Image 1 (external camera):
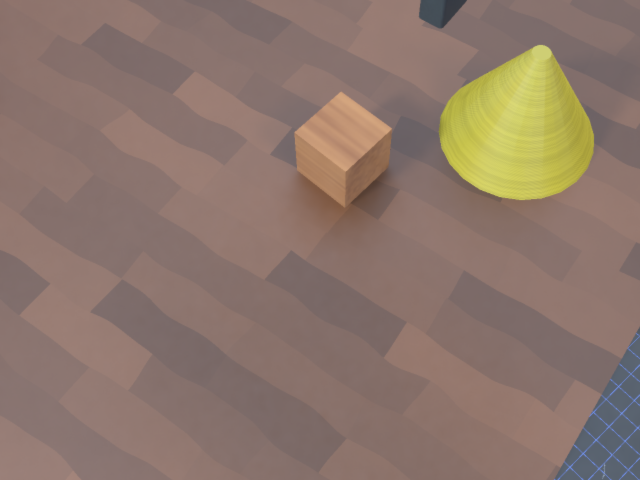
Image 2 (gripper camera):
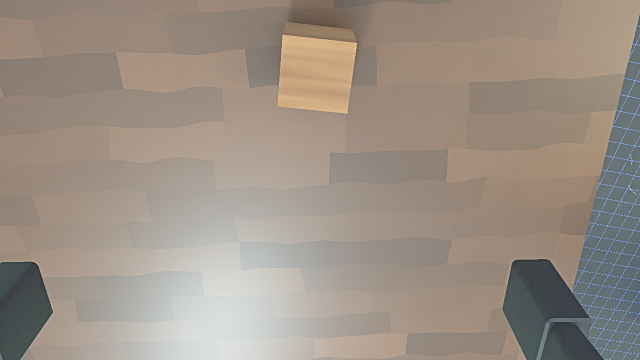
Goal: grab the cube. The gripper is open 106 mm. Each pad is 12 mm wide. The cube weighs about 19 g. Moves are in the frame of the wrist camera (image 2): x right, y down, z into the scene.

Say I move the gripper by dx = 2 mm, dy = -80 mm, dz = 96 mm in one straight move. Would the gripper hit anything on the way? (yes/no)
no

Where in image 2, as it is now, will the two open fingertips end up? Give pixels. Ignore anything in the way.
(175, 49) and (425, 48)

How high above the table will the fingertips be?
32 mm

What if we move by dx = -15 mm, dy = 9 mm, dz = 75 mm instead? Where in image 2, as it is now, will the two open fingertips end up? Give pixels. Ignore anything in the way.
(115, 269) and (393, 267)

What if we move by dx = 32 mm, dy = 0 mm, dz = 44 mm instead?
(221, 258) and (554, 256)
